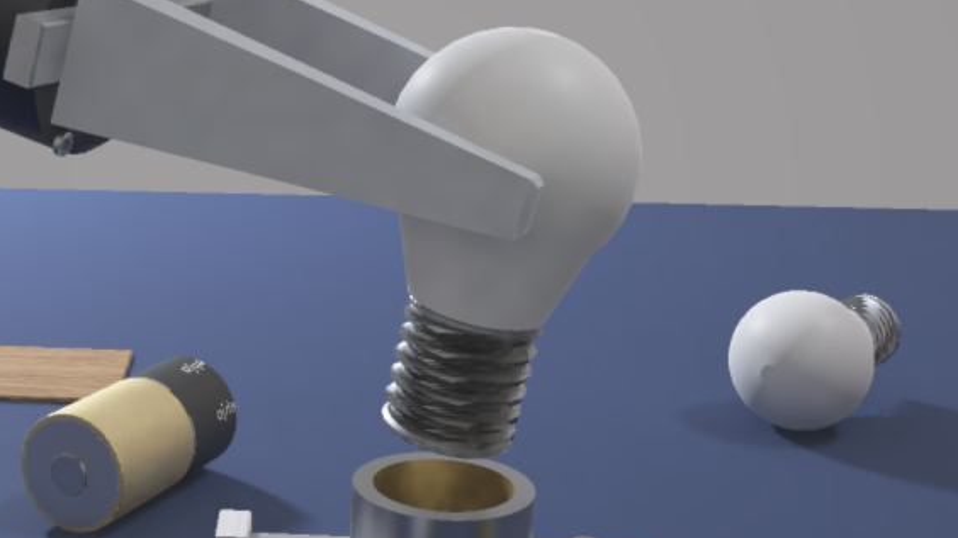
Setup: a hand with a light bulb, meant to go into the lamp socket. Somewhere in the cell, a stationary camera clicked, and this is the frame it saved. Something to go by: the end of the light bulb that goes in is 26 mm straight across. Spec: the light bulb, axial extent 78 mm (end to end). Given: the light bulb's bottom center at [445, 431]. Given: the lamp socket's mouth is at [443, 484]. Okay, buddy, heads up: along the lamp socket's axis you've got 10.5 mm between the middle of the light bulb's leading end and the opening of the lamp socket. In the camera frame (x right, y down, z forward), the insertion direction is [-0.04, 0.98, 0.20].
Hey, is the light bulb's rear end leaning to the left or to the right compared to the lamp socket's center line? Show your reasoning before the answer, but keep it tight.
Bottom at [445, 431]
50 mm back along its center line: [506, 180]
If it were straight, that would be at [460, 171]
The difference has a component of 45.9 px to the right
At about 5.53 px/mm, that's 45.9 / 5.53 = 8.3 mm
Its rear end leans asin(8.3 / 50) = 10° that way, so its bottom points to the left
So: right
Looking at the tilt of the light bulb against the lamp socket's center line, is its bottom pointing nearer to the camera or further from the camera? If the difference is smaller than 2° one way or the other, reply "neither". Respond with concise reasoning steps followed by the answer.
If it were straight, the light bulb would be seen about 71° from end-on
It's seen about 68° from end-on
Its rear end leans 71 - 68 = 3° nearer to the camera, so its bottom points further from the camera
So: further
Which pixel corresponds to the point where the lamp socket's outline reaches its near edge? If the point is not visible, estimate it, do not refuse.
[442, 511]
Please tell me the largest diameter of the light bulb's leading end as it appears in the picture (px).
125
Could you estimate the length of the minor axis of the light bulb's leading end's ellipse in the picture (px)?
46
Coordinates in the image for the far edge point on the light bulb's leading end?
[447, 408]
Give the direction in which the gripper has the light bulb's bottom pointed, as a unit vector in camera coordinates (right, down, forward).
[-0.20, 0.95, 0.26]
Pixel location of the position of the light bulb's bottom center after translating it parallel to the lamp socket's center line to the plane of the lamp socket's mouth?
[442, 483]
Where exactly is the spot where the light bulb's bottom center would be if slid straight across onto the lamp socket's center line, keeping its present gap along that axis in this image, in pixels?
[446, 431]
